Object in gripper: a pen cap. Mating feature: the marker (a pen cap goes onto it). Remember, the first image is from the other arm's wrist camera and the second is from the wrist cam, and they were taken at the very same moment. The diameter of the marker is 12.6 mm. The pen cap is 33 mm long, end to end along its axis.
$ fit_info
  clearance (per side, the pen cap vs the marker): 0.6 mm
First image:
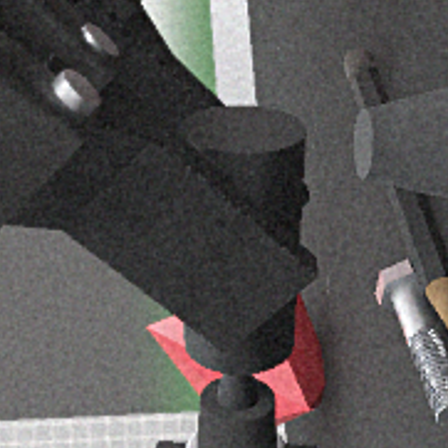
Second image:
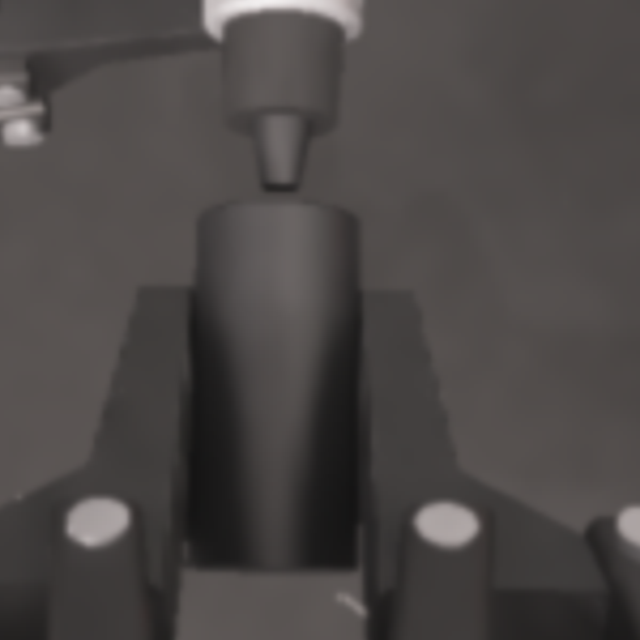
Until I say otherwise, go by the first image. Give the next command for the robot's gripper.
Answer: It's lined up and straight, so guide it straight on.
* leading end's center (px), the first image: (238, 343)
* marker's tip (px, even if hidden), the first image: (238, 361)
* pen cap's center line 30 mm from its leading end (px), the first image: (242, 150)
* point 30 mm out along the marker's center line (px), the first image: (242, 172)
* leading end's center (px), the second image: (278, 219)
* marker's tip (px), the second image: (280, 188)
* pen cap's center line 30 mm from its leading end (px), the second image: (272, 536)
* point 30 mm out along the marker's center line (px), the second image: (274, 501)
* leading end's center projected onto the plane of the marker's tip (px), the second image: (279, 188)
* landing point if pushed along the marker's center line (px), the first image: (238, 361)
